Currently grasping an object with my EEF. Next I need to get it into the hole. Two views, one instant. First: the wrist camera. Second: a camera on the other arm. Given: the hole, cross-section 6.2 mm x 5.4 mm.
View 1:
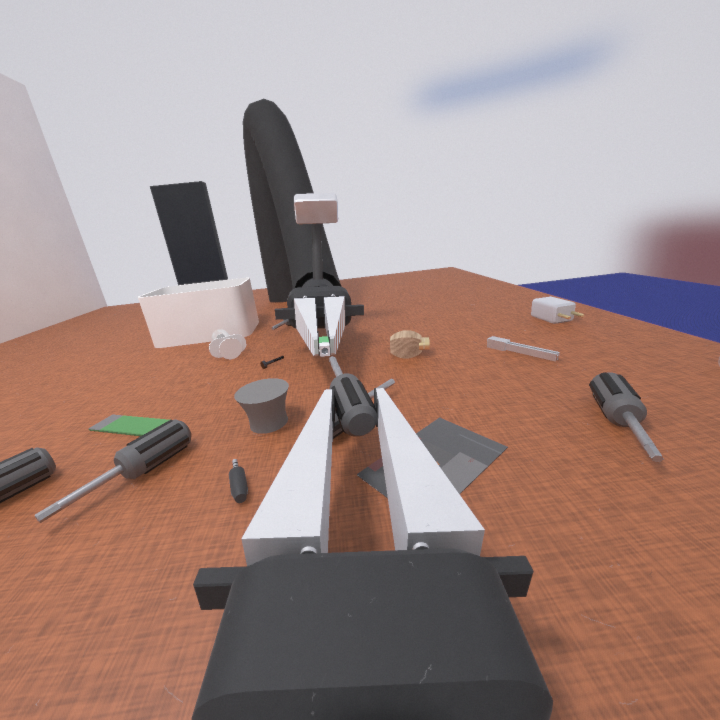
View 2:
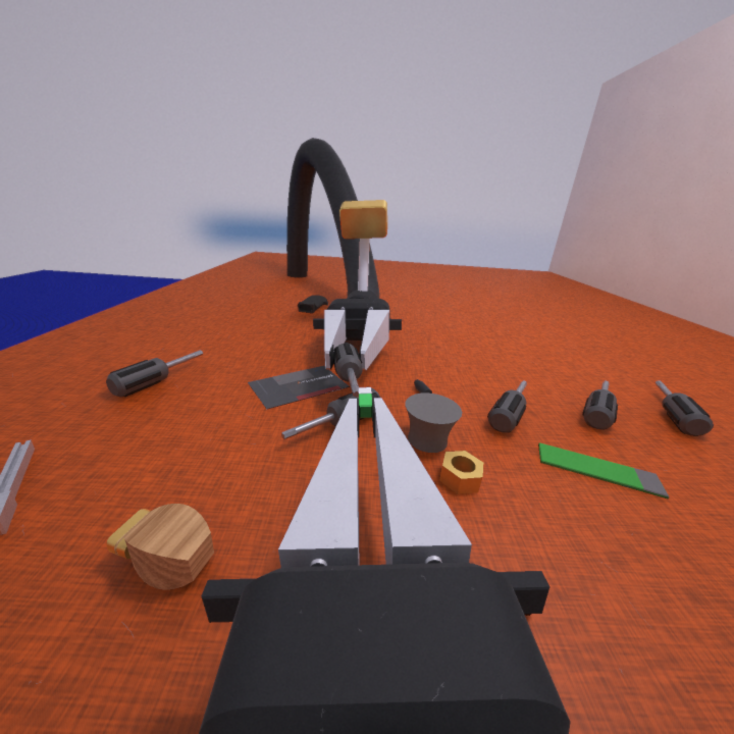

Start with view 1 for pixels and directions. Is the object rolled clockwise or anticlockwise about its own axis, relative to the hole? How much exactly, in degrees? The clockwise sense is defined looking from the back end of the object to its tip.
Unclear from this view: probably between 7° clockwise and 25° anticlockwise. I'd look again from closer, or from another side.
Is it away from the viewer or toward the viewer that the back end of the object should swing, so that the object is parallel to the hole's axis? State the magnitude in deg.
3° toward
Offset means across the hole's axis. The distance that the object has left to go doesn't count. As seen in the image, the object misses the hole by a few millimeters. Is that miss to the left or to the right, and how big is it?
To the right, 5.1 mm
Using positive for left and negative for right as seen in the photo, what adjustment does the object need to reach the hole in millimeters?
+5.1 mm
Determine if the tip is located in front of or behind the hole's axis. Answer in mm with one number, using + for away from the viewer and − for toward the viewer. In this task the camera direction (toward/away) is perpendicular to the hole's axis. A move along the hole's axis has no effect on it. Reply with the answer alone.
4.8
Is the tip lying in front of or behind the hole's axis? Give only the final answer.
Behind
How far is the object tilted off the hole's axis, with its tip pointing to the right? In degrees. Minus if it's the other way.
-7
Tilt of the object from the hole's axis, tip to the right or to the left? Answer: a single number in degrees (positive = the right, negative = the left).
-7
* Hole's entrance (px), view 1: (324, 351)
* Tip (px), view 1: (332, 359)
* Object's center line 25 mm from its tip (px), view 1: (338, 372)
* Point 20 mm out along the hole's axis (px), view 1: (325, 360)
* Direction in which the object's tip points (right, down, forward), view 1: [-0.25, -0.40, 0.88]
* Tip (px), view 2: (356, 394)
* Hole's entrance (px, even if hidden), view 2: (364, 393)
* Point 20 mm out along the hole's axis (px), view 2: (364, 381)
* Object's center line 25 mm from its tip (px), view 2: (352, 380)
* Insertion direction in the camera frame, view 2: [0.02, 0.38, -0.93]
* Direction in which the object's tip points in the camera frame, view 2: [0.14, 0.34, -0.93]
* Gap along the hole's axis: 7.8 mm
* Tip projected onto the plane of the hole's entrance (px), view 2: (356, 399)
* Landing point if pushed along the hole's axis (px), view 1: (331, 355)
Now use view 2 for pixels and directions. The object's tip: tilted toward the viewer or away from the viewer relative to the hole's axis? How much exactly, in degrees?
2° toward
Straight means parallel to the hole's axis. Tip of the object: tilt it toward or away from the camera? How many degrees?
Away, 2°
